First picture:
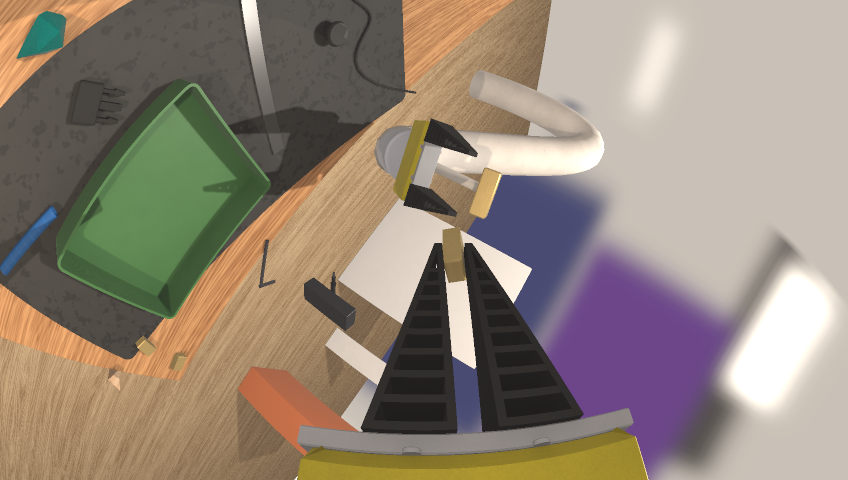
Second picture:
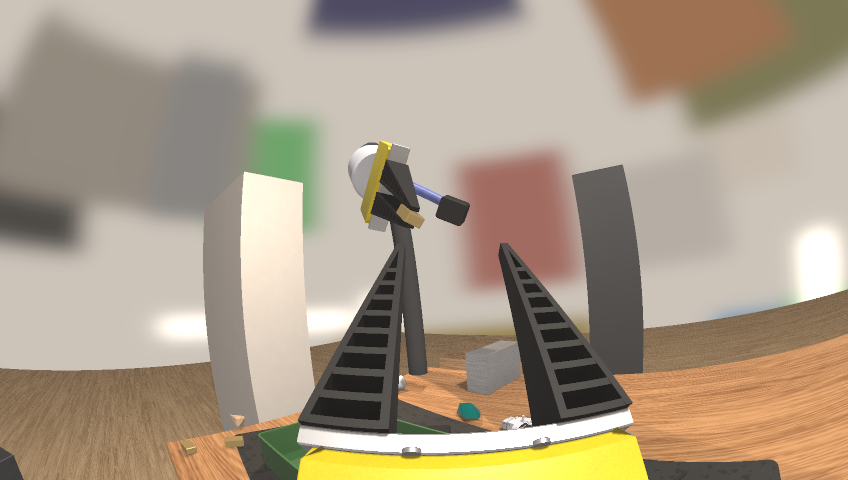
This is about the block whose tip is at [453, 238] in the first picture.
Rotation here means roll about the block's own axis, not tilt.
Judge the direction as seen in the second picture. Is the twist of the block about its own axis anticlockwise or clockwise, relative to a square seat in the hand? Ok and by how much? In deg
14 deg clockwise

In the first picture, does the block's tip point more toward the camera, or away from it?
Away

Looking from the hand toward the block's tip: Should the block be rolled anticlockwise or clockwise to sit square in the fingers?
Clockwise
